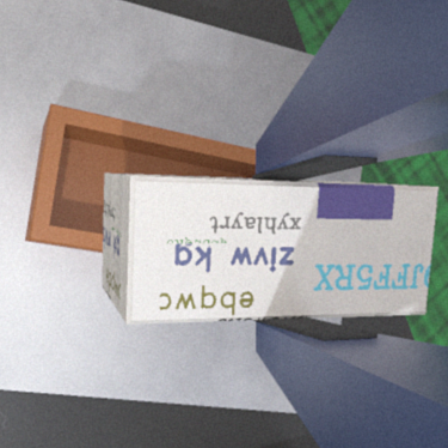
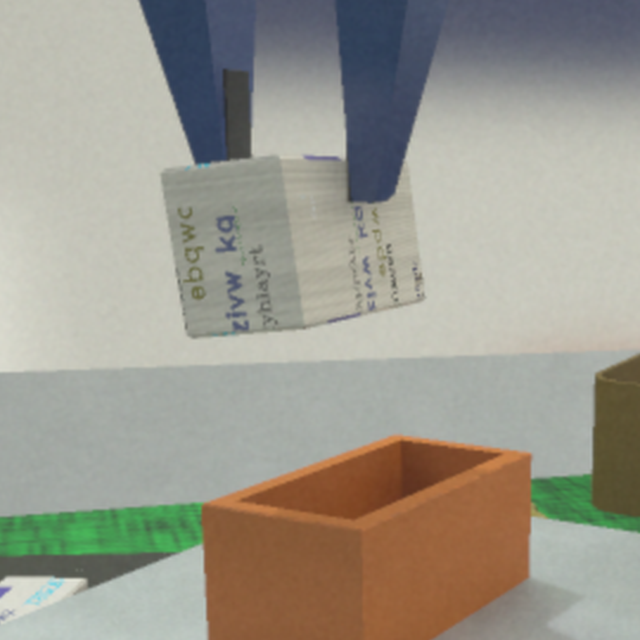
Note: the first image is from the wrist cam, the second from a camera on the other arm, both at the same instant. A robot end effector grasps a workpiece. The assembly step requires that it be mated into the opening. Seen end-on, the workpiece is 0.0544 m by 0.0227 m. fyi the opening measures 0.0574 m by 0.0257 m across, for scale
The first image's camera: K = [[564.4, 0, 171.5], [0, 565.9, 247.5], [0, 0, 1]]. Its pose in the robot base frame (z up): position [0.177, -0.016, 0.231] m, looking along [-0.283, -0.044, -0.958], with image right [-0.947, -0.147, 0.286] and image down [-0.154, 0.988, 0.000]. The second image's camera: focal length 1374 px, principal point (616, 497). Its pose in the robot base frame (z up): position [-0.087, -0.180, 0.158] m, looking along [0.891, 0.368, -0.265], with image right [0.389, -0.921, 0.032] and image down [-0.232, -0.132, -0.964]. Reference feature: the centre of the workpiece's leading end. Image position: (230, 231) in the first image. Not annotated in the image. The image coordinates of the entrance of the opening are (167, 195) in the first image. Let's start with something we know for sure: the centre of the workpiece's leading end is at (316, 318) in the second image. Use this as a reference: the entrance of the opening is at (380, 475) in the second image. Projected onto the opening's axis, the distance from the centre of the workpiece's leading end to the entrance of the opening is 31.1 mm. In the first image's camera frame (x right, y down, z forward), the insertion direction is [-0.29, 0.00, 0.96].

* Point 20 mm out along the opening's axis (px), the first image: (191, 187)
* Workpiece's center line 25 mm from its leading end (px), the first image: (282, 248)
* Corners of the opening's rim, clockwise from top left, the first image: (65, 123), (271, 168), (258, 259), (49, 225)
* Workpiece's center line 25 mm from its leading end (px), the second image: (297, 185)
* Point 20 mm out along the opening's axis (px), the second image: (378, 376)
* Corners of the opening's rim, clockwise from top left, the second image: (235, 500), (401, 439), (504, 453), (354, 520)
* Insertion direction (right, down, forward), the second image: [-0.03, 0.96, 0.26]
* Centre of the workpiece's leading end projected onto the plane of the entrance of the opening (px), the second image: (320, 476)
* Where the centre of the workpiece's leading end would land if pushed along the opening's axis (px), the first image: (185, 234)
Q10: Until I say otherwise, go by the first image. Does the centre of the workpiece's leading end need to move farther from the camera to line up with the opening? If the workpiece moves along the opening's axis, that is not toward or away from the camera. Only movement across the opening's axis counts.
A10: No
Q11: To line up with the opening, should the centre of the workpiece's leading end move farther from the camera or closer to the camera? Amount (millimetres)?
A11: Closer, 2.9 mm
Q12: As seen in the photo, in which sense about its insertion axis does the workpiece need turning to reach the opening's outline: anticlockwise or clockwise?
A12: clockwise
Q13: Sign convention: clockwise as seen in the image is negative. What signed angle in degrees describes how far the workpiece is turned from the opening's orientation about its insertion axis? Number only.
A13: 9
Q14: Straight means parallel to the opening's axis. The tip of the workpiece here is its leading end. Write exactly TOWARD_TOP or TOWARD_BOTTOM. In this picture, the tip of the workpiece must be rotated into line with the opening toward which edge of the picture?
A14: TOWARD_BOTTOM
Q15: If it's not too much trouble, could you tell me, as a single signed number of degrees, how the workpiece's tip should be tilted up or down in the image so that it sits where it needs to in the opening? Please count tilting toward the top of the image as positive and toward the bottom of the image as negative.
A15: -8°
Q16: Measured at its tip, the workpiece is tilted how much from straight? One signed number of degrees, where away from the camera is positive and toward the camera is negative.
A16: +3°
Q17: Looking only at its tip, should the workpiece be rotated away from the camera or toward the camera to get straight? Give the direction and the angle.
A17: Toward the camera, 3°
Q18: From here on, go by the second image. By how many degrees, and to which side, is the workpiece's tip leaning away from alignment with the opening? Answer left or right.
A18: 7 degrees, right
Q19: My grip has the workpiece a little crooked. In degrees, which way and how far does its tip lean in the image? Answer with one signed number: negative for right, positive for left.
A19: -7°
